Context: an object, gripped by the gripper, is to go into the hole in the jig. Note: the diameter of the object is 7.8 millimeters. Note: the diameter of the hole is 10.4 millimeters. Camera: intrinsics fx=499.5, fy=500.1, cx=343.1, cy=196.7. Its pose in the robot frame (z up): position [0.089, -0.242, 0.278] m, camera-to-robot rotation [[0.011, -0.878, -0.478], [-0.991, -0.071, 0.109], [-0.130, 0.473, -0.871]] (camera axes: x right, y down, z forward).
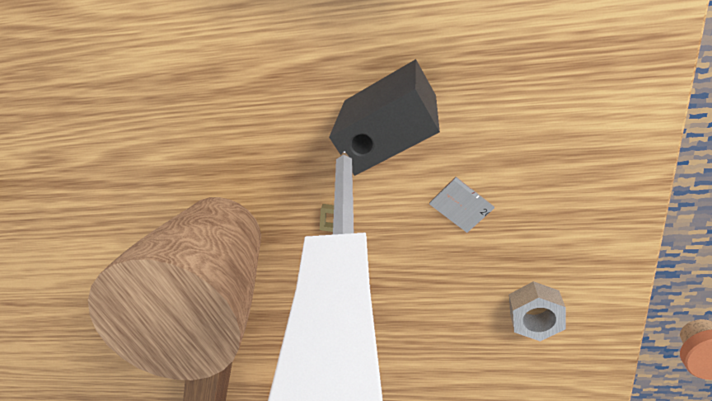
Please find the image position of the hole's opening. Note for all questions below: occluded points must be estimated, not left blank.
(361,144)

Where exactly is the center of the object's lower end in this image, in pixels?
(344,152)

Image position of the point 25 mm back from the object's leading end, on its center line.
(344,175)

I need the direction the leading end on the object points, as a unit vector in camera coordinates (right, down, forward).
[0.00, -0.47, 0.88]

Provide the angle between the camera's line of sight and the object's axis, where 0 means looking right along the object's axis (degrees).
23

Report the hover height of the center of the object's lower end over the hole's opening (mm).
9.3

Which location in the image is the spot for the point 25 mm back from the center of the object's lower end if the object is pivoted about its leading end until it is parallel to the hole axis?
(336,175)

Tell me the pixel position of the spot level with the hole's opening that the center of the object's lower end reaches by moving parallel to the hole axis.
(346,144)

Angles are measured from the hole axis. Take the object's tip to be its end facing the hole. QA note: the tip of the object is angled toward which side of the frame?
Left

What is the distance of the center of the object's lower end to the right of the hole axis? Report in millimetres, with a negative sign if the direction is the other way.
-7.0

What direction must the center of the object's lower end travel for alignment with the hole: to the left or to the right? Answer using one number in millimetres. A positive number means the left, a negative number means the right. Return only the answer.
-7.0

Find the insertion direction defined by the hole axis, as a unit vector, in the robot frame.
[0.00, 0.00, -1.00]

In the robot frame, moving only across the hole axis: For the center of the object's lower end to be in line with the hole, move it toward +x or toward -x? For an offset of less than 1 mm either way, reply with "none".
none

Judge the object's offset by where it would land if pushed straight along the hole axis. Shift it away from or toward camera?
Toward

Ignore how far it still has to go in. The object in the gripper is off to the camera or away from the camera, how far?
Away from the camera, 2.1 mm.

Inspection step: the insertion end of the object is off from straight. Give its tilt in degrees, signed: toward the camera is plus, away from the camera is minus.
-2°

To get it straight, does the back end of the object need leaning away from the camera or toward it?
Away from the camera

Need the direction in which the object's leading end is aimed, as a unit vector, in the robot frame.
[-0.01, 0.13, -0.99]

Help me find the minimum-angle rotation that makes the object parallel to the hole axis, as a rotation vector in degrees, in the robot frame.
[-7, -1, 0]
